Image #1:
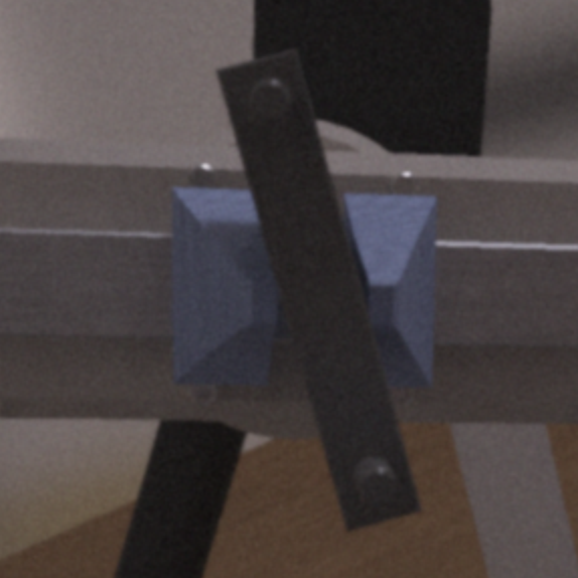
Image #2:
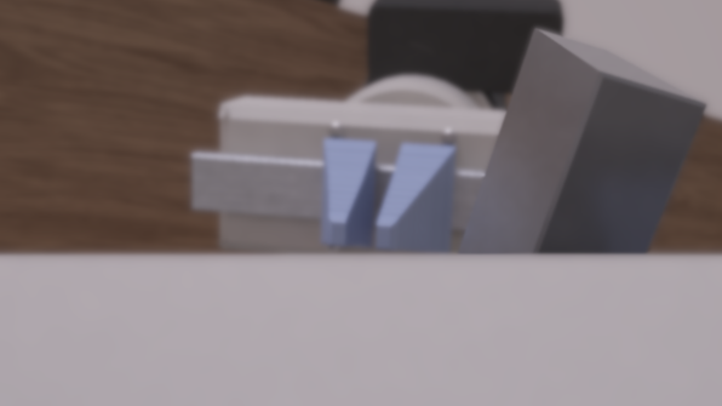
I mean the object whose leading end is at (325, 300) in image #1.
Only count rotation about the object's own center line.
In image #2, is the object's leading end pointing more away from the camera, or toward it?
Away
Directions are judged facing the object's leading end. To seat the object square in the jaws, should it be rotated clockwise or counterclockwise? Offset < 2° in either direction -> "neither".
Clockwise
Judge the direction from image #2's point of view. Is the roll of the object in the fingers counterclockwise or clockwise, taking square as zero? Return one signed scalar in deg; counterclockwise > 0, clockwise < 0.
-16
